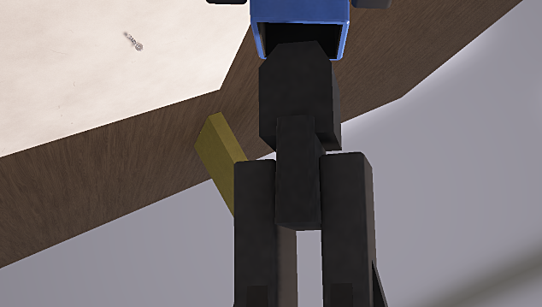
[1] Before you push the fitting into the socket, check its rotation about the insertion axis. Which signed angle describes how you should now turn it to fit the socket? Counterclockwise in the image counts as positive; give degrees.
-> -10.9°

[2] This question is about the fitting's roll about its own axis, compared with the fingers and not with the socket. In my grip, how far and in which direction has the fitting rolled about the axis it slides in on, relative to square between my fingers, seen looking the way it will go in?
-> 5.0° clockwise

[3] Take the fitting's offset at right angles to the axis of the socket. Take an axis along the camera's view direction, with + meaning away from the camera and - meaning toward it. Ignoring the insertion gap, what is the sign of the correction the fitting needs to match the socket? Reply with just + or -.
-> +

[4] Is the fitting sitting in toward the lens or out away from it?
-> in

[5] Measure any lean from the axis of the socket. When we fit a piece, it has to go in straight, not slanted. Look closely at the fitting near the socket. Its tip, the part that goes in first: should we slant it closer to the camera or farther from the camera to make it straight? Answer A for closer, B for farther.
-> A
